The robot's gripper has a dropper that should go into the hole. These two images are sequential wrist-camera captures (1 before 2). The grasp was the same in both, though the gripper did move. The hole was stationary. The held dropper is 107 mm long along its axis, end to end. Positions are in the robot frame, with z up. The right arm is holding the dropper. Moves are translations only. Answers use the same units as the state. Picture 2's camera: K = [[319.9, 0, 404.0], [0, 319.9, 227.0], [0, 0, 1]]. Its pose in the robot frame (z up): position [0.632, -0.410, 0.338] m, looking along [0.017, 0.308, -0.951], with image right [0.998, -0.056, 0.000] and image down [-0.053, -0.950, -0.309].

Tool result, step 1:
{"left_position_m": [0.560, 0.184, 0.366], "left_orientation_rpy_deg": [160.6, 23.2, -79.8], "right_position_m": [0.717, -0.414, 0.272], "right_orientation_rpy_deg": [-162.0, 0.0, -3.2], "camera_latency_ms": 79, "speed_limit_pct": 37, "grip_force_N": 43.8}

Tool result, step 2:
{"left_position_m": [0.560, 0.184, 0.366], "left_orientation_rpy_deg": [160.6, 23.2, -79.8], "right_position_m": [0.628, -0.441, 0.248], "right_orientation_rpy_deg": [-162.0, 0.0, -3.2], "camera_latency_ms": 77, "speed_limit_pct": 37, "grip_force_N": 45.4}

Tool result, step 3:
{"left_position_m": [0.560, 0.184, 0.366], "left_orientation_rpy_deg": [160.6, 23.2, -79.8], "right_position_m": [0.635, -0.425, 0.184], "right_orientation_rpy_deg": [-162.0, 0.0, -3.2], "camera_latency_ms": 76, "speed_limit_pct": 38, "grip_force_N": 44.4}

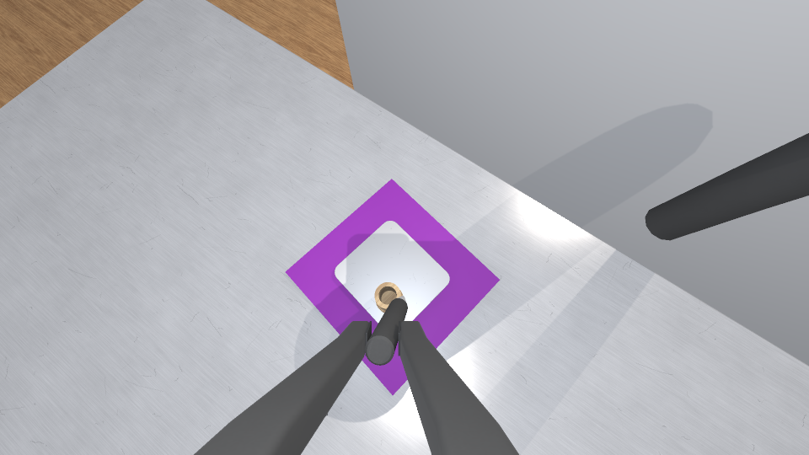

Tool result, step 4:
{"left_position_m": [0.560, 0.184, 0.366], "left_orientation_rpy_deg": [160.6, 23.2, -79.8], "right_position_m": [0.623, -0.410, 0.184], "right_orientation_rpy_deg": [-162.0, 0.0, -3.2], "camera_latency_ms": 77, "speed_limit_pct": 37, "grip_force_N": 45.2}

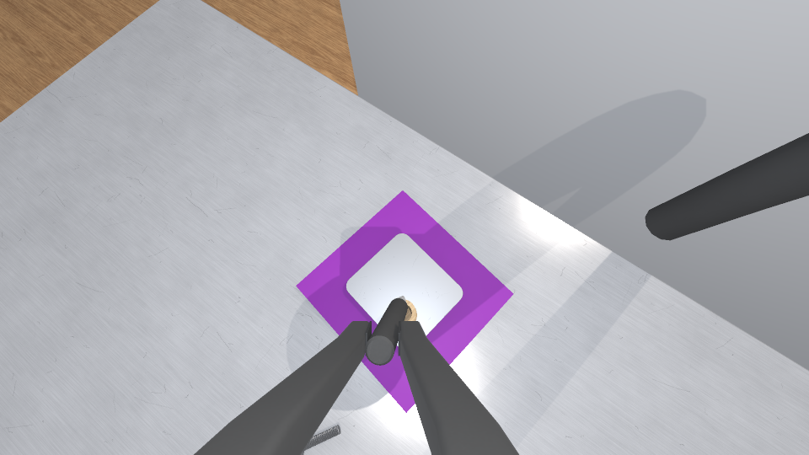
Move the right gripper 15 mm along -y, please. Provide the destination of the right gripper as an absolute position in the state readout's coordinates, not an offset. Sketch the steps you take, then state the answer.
Now at [0.623, -0.410, 0.184]
Move by [0.000, -0.015, 0.000]
x: 0.623 + 0.000 = 0.623
y: -0.410 - 0.015 = -0.425
z: 0.184 + 0.000 = 0.184
Answer: [0.623, -0.425, 0.184]
